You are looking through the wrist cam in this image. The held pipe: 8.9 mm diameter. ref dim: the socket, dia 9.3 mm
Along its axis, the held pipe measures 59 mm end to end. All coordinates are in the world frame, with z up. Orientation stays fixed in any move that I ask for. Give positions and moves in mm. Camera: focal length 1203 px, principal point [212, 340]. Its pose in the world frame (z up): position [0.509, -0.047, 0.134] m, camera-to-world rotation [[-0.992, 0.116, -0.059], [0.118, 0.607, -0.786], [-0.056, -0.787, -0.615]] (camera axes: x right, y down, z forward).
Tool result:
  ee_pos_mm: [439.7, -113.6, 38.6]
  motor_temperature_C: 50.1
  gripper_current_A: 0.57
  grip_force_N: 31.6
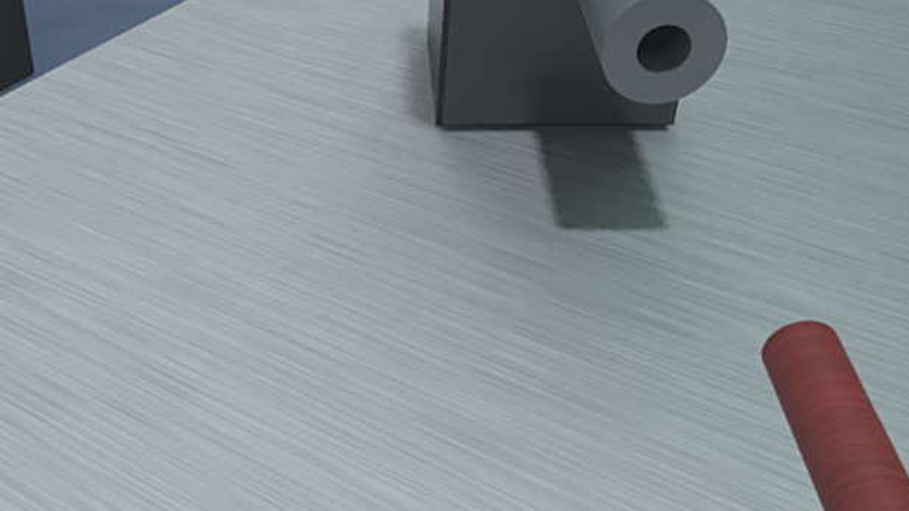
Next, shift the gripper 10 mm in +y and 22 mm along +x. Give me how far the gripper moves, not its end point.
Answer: [22.0, 10.0, 0.0]

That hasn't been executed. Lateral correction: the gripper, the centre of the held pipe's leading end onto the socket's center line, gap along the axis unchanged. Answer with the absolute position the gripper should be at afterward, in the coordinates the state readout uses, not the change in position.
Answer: [439.7, -113.6, 38.7]
